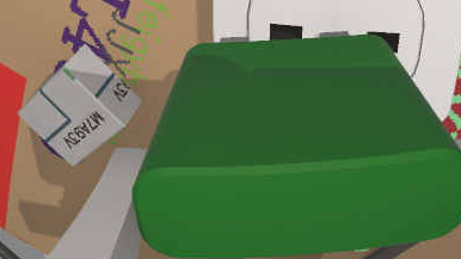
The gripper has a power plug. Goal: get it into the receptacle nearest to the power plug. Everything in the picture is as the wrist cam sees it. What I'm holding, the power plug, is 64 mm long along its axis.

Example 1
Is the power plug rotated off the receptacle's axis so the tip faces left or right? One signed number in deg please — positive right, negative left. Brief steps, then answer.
Tip at [284, 42]
50 mm back along its center line: [298, 155]
If it were straight, that would be at [244, 195]
The difference has a component of 46.6 px right
At about 7.12 px/mm, that's 46.6 / 7.12 = 6.5 mm
Its tail end leans asin(6.5 / 50) = 7° that way, so its tip points left
Answer: -7
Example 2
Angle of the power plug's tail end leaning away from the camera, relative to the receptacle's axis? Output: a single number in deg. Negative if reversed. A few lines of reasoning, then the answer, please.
If it were straight, the power plug would be seen about 28° from end-on
It's seen about 19° from end-on
Its tail end leans 28 - 19 = 9° towards the camera, so its tip points away from the camera
Answer: -9
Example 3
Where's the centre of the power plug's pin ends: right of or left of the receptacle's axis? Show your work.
Tip at [284, 42], receptacle at [334, 39]
Gap along the axis ≈ 2.6 mm
Pushed straight in, it lands at [285, 37]
Its miss has a component of 47.8 px left
Scale that way ≈ 4.4 px/mm
Offset = 47.8 / 4.4 = 10.9 mm
Answer: Left
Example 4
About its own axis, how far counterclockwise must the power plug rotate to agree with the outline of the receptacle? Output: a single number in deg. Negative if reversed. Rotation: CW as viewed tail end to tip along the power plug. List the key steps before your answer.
Across its tip, its midline runs from [221, 45] to [347, 38]
Matched to the receptacle, that would run from [221, 39] to [347, 44]
So it's rolled about 5° counterclockwise
Answer: -5
